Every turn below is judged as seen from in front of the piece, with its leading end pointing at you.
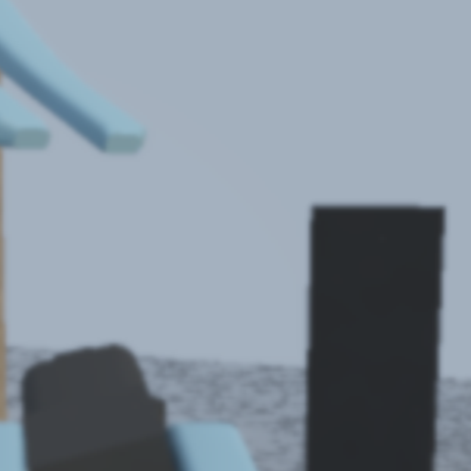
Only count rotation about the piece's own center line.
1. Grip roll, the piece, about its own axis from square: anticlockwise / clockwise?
Clockwise
